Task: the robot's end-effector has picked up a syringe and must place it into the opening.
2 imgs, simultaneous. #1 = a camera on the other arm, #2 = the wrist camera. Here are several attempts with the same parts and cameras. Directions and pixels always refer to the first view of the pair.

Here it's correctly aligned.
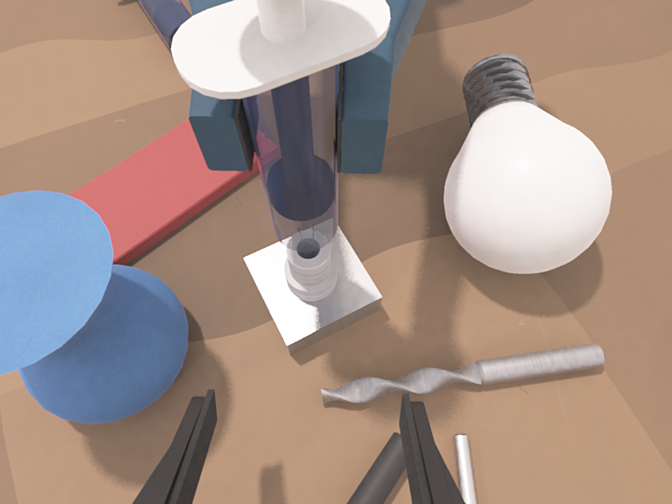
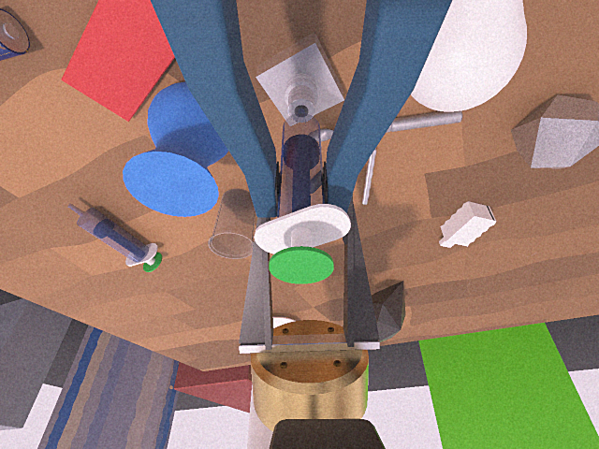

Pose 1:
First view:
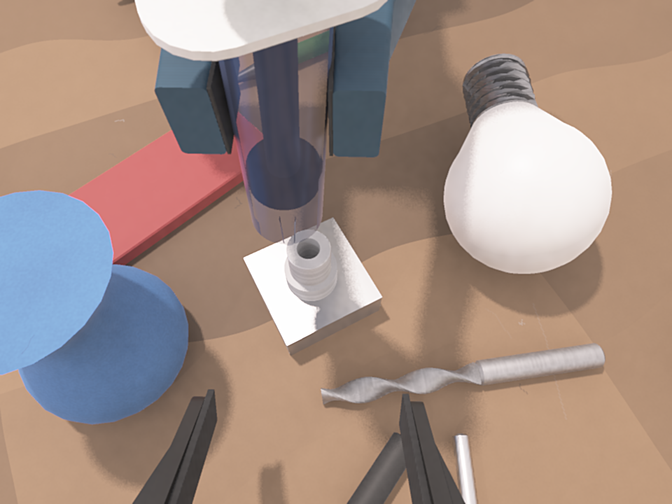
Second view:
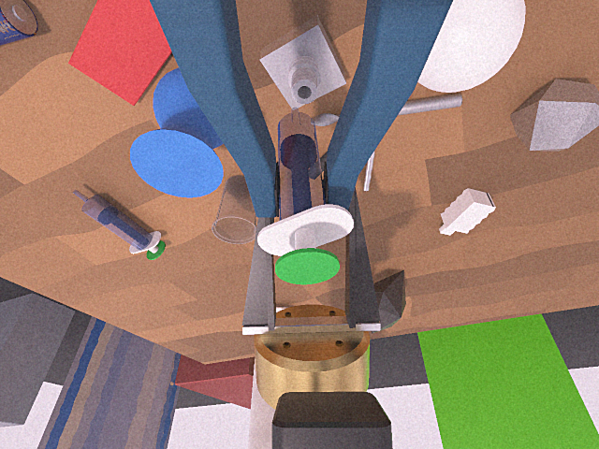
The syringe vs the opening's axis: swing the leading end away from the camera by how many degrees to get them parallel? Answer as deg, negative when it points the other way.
-1
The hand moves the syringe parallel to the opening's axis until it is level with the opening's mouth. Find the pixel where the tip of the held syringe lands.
[292, 257]
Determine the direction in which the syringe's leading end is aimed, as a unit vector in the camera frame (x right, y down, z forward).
[-0.06, 0.44, 0.90]
